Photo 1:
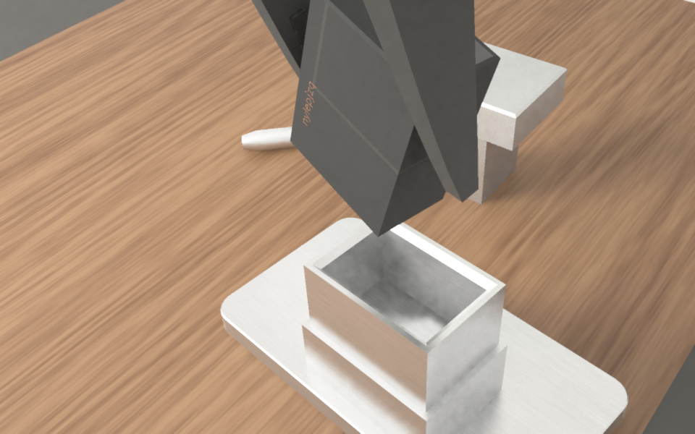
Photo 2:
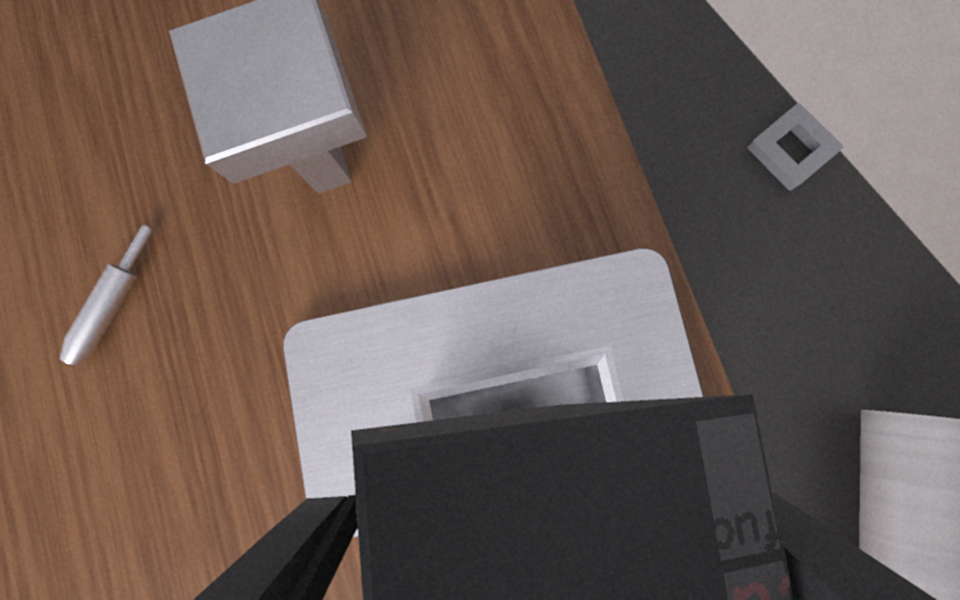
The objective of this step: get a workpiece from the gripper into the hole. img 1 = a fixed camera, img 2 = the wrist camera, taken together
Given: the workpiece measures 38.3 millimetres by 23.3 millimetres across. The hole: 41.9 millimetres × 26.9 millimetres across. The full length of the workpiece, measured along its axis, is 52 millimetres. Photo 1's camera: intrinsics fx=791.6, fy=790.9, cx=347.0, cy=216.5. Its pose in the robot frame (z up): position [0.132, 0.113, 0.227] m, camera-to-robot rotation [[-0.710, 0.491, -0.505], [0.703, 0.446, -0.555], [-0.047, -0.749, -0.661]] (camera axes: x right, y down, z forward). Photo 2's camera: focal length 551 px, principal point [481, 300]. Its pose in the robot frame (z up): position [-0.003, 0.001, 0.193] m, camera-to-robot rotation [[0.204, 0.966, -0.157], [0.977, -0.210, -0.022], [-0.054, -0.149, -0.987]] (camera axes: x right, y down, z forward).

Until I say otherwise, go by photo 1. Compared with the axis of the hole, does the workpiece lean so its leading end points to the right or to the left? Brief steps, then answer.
Leading end at [365, 171]
30 mm back along its center line: [386, 93]
If it were straight, that would be at [361, 76]
The difference has a component of 24.8 px to the right
At about 4.07 px/mm, that's 24.8 / 4.07 = 6.1 mm
Its tail end leans asin(6.1 / 30) = 12° that way, so its leading end points to the left
Final answer: left

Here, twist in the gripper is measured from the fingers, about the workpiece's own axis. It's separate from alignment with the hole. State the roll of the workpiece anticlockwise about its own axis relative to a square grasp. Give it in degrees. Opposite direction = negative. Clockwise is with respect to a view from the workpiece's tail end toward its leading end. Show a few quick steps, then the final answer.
Across its leading end, its midline runs from [324, 128] to [408, 217]
Square in the fingers, that would run from [326, 127] to [406, 218]
So it's rolled about 3° anticlockwise
Final answer: 3

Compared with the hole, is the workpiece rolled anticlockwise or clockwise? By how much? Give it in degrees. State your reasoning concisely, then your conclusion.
Across its leading end, its midline runs from [324, 128] to [408, 217]
Matched to the hole, that would run from [319, 130] to [413, 214]
So it's rolled about 5° clockwise
Final answer: 5° clockwise

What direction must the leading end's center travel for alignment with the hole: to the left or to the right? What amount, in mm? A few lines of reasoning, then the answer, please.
Leading end at [365, 171], hole at [402, 274]
Gap along the axis ≈ 33.9 mm
Pushed straight in, it lands at [368, 259]
Its miss has a component of 33.3 px to the left
Scale that way ≈ 3.35 px/mm
Offset = 33.3 / 3.35 = 9.9 mm
Final answer: 9.9 mm right

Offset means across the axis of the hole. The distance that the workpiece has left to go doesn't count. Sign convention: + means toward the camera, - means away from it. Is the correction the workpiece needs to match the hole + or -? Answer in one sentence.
The correction is +.

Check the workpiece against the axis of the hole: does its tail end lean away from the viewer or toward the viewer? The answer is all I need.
toward

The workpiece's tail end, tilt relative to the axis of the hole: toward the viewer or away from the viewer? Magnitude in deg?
12° toward
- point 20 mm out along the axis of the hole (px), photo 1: [402, 224]
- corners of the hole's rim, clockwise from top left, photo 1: [320, 264], [382, 220], [487, 285], [426, 338]
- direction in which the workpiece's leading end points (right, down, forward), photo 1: [-0.15, 0.59, 0.79]
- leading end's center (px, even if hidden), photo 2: [467, 484]
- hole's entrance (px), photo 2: [525, 438]
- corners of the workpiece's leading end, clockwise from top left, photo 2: [355, 433], [557, 408], [573, 532], [365, 570]
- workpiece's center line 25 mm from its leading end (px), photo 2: [506, 506]
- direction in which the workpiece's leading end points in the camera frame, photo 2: [-0.23, 0.20, 0.95]
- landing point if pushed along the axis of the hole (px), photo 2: [478, 458]

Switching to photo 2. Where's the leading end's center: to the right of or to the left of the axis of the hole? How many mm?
10.9 mm left

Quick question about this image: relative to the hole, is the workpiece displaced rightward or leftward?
It's displaced leftward.

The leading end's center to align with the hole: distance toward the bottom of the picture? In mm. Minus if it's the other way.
-4.6

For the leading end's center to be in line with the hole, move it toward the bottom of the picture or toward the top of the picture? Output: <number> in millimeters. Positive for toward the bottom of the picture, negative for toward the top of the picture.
-4.6
